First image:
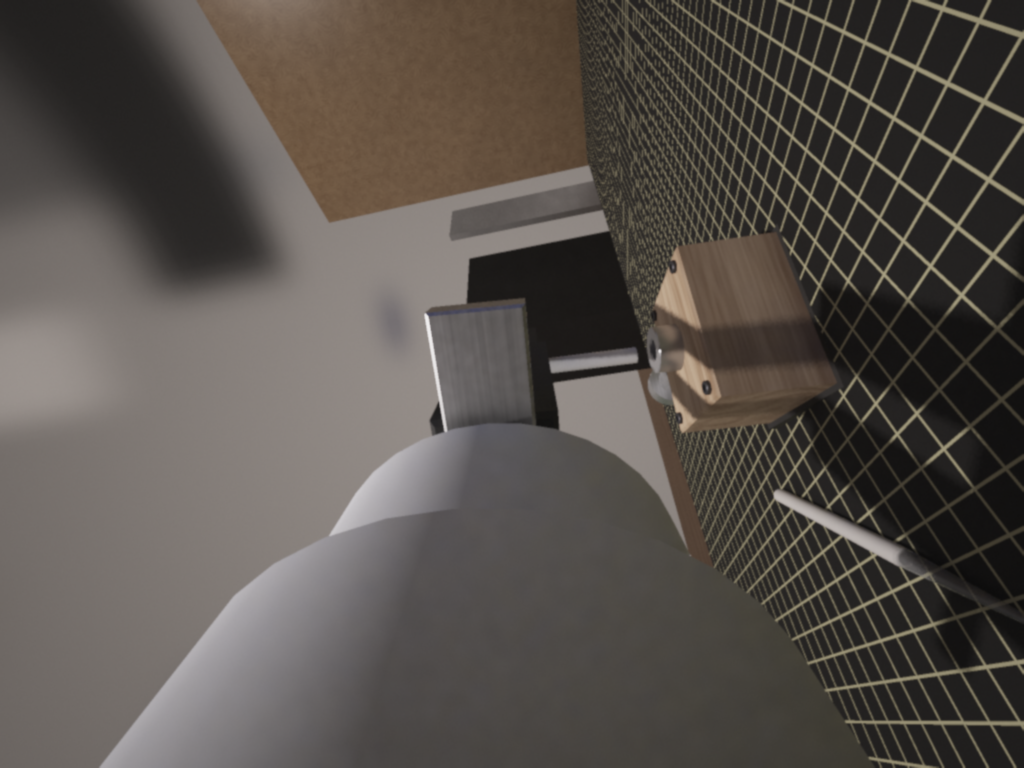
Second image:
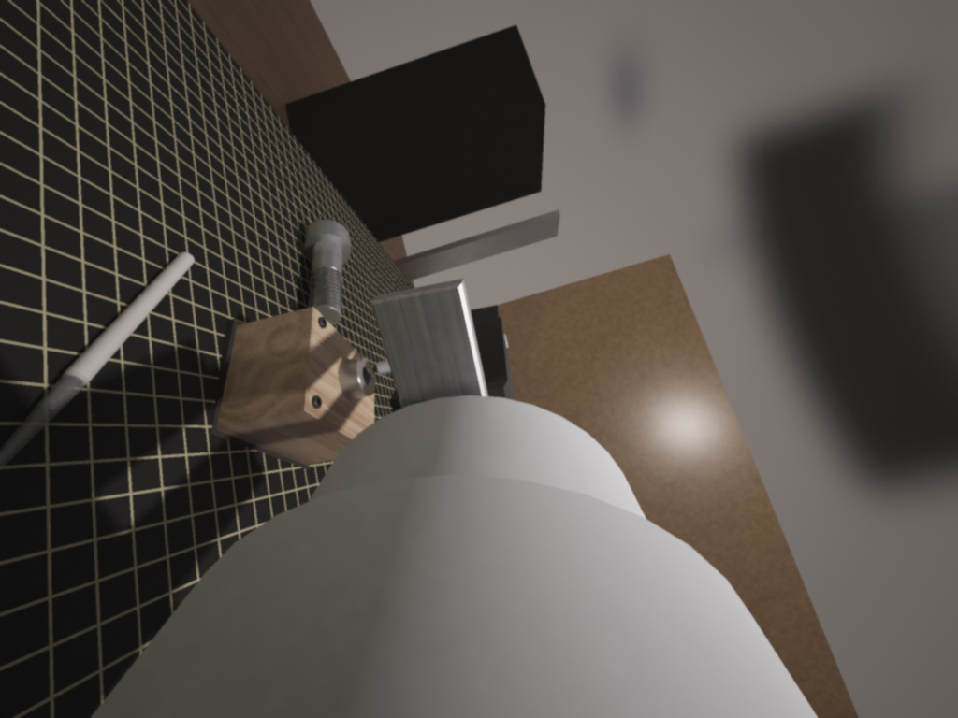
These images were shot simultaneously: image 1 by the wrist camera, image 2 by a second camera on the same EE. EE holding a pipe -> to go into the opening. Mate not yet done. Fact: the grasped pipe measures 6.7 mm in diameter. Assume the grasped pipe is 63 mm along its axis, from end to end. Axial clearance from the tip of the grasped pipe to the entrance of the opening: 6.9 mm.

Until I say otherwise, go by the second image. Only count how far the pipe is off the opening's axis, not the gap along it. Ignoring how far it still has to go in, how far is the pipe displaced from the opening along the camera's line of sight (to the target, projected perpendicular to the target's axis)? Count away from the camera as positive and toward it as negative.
+1 mm
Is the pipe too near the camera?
No
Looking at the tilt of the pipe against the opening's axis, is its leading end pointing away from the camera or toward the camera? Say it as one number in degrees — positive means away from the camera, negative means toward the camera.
0
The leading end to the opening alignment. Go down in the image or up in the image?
down
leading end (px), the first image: [635, 355]
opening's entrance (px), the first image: [652, 350]
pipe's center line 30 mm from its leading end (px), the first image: [566, 363]
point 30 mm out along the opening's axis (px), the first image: [582, 359]
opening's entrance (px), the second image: [367, 376]
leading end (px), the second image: [380, 368]
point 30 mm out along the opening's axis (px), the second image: [426, 363]
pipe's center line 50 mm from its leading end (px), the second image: [479, 346]
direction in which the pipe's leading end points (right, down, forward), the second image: [-0.97, 0.21, 0.10]
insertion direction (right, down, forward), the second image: [-0.97, 0.21, 0.10]
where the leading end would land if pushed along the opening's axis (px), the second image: [366, 371]
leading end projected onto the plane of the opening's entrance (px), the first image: [651, 353]
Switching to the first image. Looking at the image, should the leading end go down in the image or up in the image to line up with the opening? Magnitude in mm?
up, 1 mm
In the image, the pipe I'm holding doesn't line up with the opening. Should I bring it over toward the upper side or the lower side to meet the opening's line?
upper
